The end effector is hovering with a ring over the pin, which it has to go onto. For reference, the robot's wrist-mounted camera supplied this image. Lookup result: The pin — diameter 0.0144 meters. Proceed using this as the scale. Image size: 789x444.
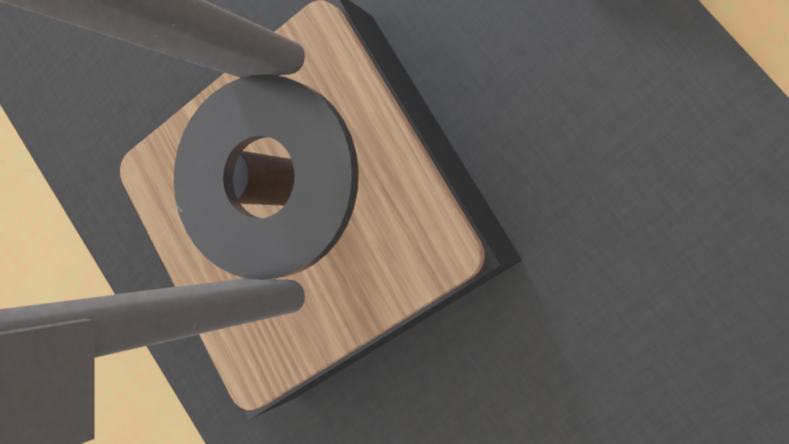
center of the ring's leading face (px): [267, 178]
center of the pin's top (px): [224, 175]
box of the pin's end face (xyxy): [201, 148, 248, 203]
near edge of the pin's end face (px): [247, 178]
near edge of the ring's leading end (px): [358, 187]
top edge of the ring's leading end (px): [277, 77]
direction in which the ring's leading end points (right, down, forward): [0.36, 0.00, 0.93]
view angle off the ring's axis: 31°
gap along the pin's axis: 9 mm
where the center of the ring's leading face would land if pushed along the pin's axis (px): [285, 180]

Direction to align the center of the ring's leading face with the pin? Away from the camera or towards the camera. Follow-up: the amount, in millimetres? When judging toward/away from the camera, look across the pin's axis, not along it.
18 mm away

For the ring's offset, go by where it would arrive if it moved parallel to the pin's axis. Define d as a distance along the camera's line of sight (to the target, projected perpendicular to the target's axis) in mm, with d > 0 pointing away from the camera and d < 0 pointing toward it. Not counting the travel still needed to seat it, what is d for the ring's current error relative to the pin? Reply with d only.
-18
